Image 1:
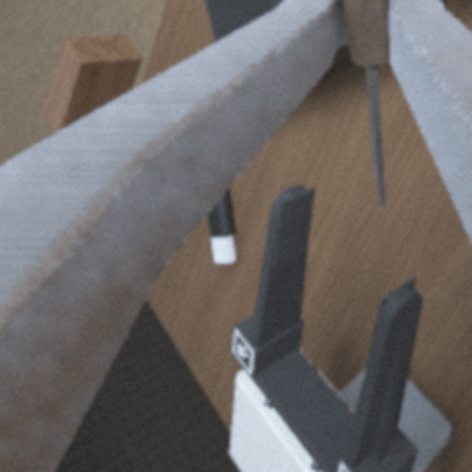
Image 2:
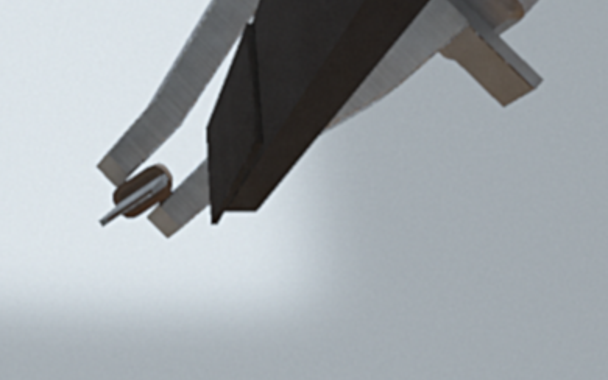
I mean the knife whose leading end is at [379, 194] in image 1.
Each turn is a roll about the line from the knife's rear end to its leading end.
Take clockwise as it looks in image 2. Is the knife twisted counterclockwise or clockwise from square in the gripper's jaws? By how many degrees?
Clockwise, 11 degrees
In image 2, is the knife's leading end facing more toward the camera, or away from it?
Toward
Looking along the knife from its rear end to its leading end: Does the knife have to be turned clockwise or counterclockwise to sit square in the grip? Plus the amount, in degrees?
Clockwise, 11 degrees
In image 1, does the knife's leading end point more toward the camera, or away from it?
Away
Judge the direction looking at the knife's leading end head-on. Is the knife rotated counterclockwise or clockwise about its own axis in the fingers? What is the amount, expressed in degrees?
Clockwise, 11 degrees
